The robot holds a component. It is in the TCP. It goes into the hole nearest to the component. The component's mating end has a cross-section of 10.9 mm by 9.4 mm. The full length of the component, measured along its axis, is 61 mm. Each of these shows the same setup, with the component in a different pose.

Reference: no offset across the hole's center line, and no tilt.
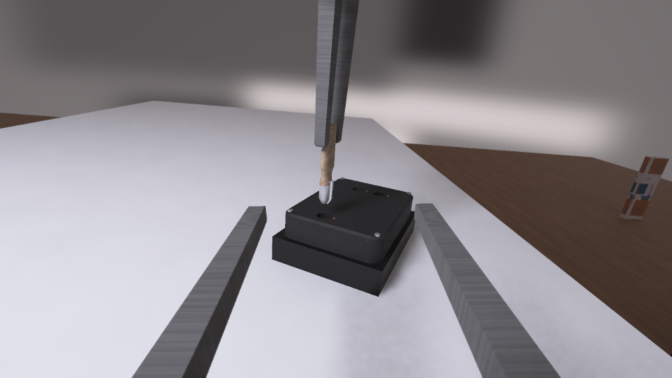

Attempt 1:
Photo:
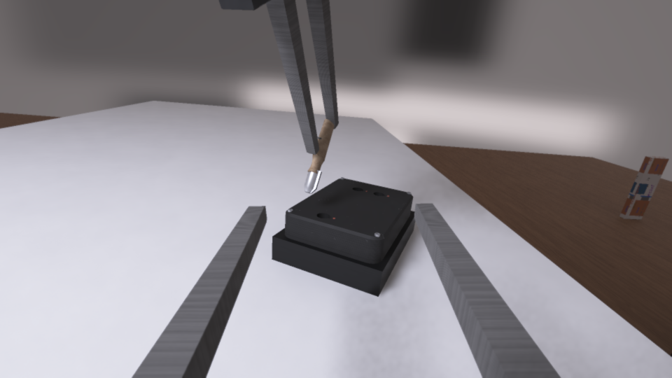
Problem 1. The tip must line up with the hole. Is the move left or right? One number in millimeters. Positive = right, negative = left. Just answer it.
+13.8
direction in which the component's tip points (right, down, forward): [-0.28, 0.95, -0.16]
